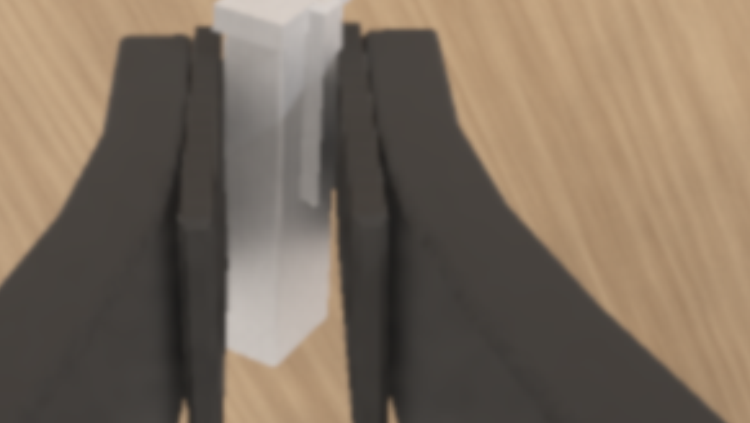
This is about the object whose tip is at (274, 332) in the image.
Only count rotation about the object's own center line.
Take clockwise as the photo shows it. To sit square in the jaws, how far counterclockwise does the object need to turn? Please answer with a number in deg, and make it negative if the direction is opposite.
32
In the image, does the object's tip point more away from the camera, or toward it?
Away
